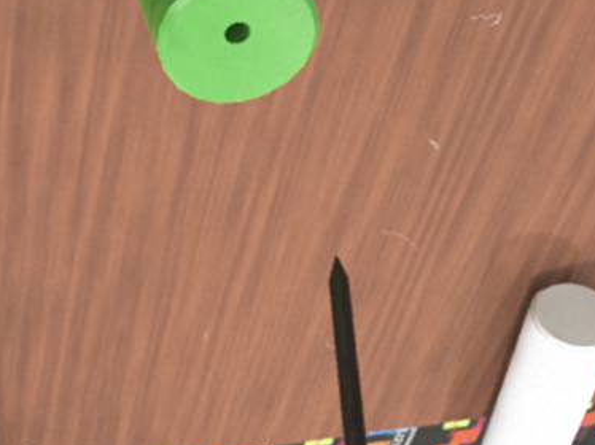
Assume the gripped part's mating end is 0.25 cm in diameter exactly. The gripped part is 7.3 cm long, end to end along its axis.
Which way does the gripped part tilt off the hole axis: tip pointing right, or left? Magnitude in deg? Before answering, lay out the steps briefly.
Tip at [336, 256]
20 mm back along its center line: [350, 392]
If it were straight, that would be at [392, 384]
The difference has a component of 42.0 px left
At about 8.92 px/mm, that's 42.0 / 8.92 = 4.7 mm
Its tail end leans asin(4.7 / 20) = 14° that way, so its tip points right
Answer: Right, 14°
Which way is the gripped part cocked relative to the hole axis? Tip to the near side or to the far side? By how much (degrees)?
Far side, 3°
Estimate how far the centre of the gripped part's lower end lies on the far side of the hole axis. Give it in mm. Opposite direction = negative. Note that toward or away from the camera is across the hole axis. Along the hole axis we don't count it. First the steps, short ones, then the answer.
Tip at [336, 256], hole at [237, 33]
Gap along the axis ≈ 18.9 mm
Pushed straight in, it lands at [290, 153]
Its miss has a component of 130.7 px to the far side
Scale that way ≈ 5.92 px/mm
Offset = 130.7 / 5.92 = 22.1 mm
Answer: +22.1
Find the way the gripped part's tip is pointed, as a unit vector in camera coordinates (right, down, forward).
[-0.11, -0.78, 0.62]
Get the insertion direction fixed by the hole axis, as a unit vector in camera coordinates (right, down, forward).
[-0.35, -0.73, 0.58]
